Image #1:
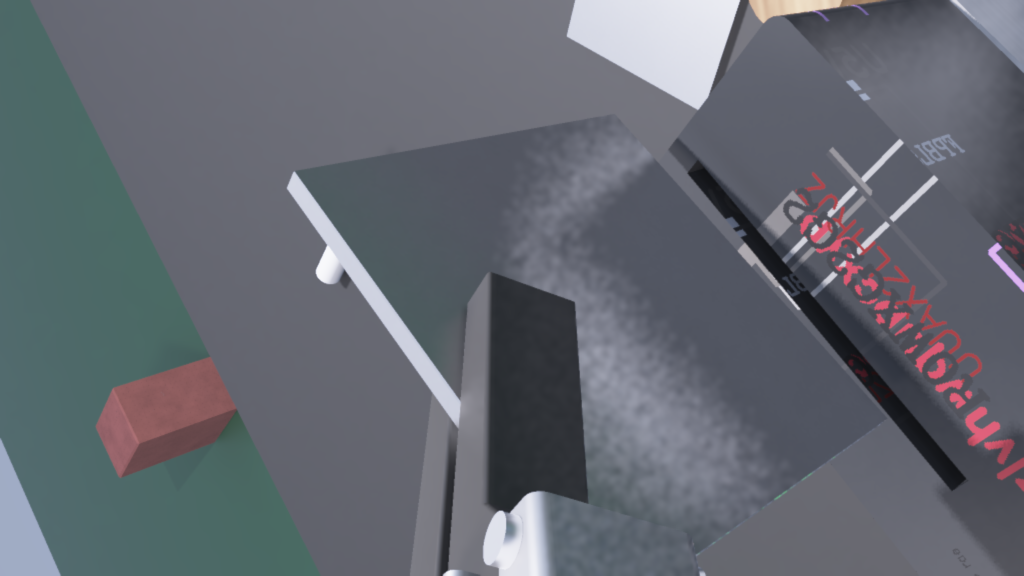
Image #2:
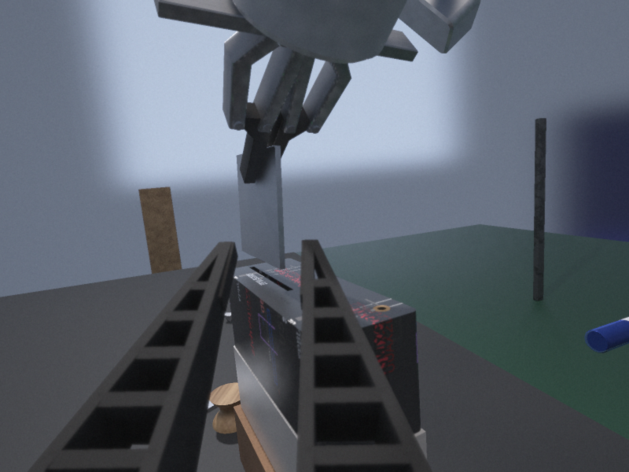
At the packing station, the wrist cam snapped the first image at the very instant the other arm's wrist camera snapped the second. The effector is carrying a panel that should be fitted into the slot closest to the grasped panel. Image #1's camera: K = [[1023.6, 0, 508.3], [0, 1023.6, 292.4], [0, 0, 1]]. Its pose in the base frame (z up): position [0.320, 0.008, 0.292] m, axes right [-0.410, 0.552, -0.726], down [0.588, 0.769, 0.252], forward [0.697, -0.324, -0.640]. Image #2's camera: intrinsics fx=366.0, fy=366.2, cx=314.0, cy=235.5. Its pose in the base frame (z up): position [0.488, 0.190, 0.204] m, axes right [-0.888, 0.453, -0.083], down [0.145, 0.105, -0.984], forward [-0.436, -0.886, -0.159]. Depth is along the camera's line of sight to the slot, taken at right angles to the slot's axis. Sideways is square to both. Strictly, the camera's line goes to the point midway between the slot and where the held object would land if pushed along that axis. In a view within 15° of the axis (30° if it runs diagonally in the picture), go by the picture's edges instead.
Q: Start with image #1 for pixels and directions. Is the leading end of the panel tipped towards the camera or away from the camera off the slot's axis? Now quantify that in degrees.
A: 3° away

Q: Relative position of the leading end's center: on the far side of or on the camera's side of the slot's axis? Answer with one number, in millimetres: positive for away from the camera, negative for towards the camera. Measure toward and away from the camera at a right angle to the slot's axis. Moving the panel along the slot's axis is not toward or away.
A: 3.3

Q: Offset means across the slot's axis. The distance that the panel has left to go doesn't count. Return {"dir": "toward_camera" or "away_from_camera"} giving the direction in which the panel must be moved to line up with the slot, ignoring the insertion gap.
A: {"dir": "toward_camera"}

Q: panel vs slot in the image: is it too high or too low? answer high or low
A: high

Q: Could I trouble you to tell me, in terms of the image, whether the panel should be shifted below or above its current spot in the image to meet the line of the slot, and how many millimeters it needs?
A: Below, 13.5 mm

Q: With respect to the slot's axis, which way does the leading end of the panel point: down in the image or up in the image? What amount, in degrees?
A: 0°

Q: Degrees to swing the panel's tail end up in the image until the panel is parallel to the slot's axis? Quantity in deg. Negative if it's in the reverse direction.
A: 0

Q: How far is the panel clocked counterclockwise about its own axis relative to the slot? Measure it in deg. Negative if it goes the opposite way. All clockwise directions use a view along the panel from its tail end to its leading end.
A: 2
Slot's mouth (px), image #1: [817, 315]
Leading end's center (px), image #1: [736, 261]
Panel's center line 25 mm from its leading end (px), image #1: [645, 297]
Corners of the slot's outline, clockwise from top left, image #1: [697, 159], [968, 480], [951, 491], [687, 173]
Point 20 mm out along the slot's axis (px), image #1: [748, 350]
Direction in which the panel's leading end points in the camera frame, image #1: [0.69, -0.23, 0.68]
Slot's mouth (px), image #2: [268, 277]
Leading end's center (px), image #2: [260, 258]
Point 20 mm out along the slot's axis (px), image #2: [265, 244]
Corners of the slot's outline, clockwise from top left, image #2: [249, 267], [254, 266], [293, 289], [287, 291]
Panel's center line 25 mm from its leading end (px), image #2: [258, 219]
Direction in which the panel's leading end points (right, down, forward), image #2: [0.03, 0.99, 0.15]
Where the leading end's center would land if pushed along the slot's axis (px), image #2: [262, 272]
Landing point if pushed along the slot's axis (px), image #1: [767, 249]

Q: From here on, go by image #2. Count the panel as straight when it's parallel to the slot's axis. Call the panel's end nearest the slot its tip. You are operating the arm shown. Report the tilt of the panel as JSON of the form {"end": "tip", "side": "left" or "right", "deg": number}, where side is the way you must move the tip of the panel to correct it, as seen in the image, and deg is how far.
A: {"end": "tip", "side": "right", "deg": 3}
